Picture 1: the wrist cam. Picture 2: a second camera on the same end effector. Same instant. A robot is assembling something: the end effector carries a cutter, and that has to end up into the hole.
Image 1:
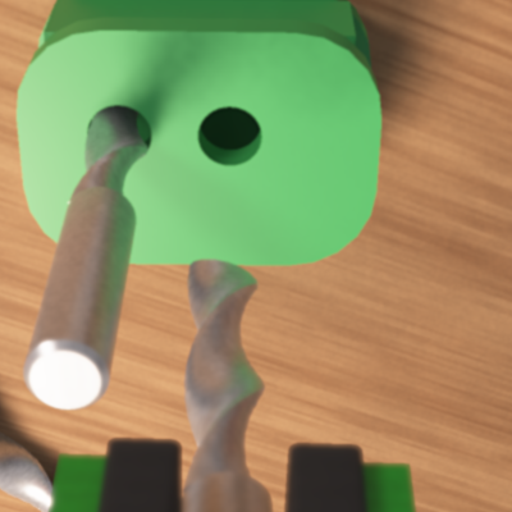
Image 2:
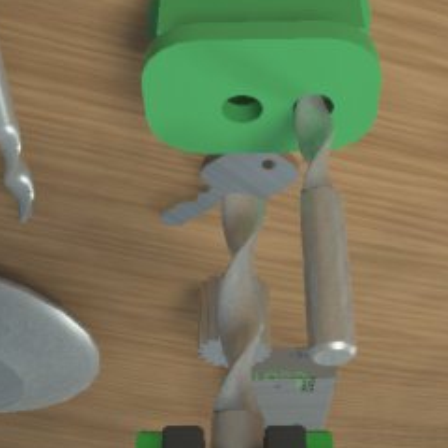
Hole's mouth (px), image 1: x=229, y=136
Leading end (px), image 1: x=222, y=275
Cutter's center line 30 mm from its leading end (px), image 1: x=225, y=436
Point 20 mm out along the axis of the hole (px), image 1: x=226, y=210
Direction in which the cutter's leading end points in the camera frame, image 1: [-0.03, -0.54, 0.84]
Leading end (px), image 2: x=244, y=200
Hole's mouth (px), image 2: x=242, y=109
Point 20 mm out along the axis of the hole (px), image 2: x=243, y=191
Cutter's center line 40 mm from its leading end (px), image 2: x=238, y=418
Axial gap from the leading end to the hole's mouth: 26 mm
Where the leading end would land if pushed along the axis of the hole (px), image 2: x=243, y=91
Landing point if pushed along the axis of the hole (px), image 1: x=227, y=173

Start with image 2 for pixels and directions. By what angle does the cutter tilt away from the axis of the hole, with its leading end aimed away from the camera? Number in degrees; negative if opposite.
-1

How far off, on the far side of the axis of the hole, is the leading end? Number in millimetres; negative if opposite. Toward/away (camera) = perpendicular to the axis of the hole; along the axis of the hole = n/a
-5

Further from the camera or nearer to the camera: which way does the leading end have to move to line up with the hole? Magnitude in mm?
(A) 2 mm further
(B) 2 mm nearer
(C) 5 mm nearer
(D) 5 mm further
D

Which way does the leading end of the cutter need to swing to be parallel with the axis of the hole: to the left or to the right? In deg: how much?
Left, 2 degrees

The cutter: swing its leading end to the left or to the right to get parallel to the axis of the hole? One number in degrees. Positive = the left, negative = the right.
+2

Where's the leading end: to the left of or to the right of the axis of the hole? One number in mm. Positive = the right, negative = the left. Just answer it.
0
